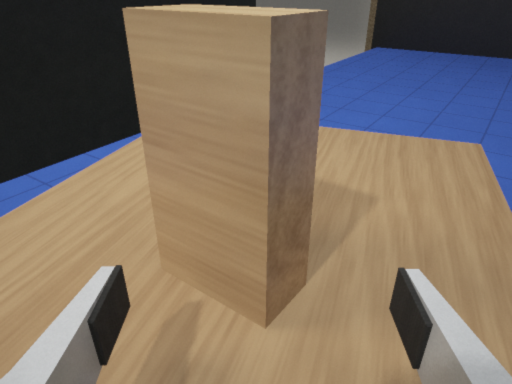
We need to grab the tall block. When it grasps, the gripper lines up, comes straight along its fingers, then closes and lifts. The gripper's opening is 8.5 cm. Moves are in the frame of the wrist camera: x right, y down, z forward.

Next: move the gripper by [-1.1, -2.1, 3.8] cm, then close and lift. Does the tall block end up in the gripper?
Yes.
